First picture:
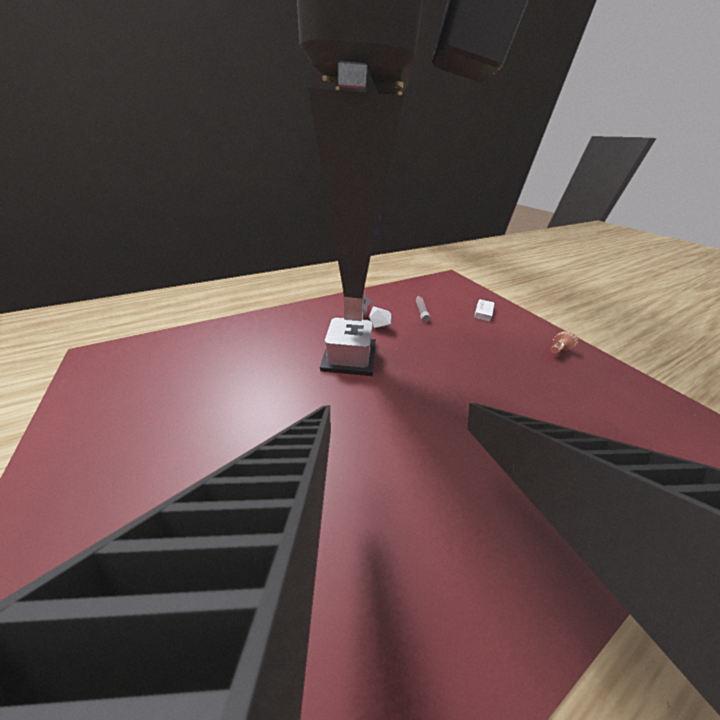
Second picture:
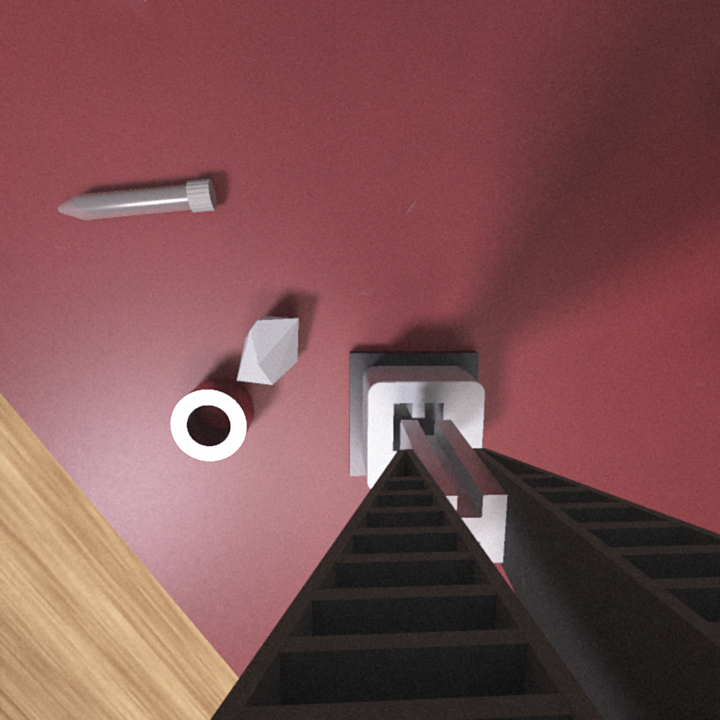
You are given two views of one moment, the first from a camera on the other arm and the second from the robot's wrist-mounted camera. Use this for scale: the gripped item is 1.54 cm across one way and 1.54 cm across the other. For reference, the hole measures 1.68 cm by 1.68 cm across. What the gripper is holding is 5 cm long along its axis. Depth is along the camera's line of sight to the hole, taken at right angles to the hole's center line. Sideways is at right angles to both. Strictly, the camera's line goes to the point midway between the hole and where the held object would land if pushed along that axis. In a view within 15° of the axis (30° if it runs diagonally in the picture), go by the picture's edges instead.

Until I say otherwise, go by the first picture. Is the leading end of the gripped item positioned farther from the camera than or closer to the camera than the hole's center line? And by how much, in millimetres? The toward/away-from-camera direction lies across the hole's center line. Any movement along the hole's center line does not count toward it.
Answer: 0 mm

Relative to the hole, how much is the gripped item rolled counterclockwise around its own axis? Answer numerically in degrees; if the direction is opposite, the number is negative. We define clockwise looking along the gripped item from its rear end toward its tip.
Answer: 0

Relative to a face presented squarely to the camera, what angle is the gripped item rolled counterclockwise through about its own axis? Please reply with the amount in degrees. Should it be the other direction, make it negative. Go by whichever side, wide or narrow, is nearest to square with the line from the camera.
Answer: -6
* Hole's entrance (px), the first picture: [354, 329]
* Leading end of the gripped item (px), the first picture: [354, 315]
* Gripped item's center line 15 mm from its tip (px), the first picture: [354, 300]
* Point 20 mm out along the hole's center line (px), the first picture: [354, 310]
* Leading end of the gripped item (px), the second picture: [425, 444]
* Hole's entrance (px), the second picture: [418, 427]
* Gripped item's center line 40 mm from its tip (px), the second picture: [456, 506]
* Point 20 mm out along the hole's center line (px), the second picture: [429, 449]
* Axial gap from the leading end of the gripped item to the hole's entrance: 14 mm
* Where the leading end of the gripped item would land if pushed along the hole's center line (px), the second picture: [417, 428]
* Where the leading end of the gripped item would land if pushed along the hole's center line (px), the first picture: [353, 329]

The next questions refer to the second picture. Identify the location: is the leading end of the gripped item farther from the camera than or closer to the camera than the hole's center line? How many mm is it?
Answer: 0 mm

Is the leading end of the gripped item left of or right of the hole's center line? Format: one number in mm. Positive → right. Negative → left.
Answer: 0
